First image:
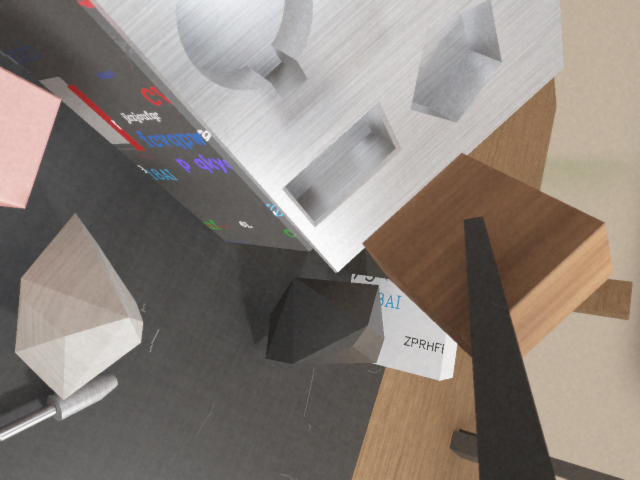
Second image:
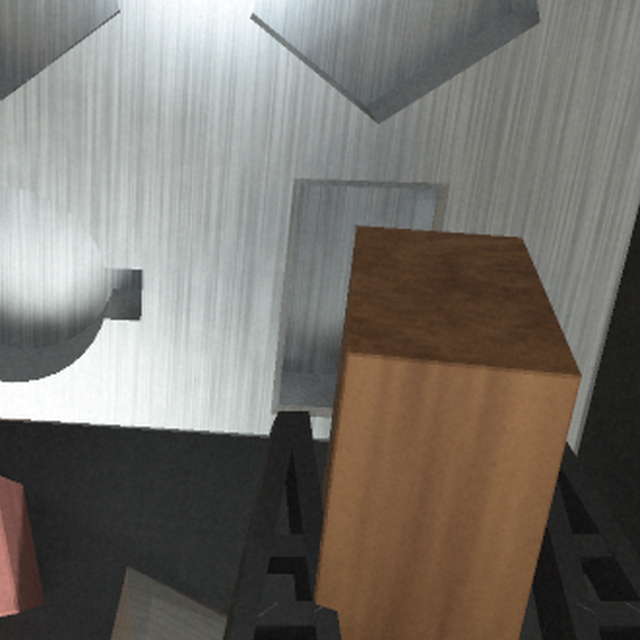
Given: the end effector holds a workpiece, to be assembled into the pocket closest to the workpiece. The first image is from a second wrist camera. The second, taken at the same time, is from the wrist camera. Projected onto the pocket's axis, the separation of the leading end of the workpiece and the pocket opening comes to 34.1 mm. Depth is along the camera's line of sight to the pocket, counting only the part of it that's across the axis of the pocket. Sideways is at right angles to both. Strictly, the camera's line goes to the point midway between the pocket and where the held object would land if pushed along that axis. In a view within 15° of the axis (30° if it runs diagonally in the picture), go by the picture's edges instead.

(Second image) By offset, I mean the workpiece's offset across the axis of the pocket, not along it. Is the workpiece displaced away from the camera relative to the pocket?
No

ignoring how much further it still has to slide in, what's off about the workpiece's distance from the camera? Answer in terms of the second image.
it's too close

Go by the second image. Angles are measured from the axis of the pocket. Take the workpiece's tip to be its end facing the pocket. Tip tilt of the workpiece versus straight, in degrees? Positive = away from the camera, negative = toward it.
+3.4°

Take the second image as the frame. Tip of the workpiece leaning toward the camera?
No

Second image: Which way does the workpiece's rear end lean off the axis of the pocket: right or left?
left

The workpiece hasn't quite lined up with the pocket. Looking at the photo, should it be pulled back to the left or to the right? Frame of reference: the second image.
It should be pulled back to the left.

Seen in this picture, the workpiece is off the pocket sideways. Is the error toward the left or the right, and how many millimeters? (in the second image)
Toward the right, 5.0 mm

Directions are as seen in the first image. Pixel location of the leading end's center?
[423, 218]

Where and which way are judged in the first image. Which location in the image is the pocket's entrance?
[345, 168]

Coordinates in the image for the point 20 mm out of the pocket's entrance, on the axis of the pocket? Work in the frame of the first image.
[380, 197]

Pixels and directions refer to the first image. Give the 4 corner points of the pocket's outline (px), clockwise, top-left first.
[286, 188], [377, 106], [398, 149], [315, 223]

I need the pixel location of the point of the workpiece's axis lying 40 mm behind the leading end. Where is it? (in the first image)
[533, 296]

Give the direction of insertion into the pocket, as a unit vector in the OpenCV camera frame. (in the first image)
[-0.51, -0.55, 0.67]

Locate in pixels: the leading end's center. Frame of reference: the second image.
[415, 368]

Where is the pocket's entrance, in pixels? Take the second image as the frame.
[354, 306]

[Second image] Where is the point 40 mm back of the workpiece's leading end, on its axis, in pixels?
[426, 521]

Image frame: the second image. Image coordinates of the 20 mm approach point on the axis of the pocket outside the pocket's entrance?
[369, 352]

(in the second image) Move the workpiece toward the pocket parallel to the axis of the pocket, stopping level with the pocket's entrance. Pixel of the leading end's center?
[381, 284]

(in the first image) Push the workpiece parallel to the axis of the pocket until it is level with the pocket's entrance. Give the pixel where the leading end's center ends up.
[358, 167]

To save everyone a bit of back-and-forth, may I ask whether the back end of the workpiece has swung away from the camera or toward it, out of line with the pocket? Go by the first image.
Toward

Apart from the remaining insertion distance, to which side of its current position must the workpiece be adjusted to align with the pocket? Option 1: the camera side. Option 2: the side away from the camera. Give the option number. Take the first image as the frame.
1

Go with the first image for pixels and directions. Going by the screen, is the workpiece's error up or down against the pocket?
The error is up on the screen.

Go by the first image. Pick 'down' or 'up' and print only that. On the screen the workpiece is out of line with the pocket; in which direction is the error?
up
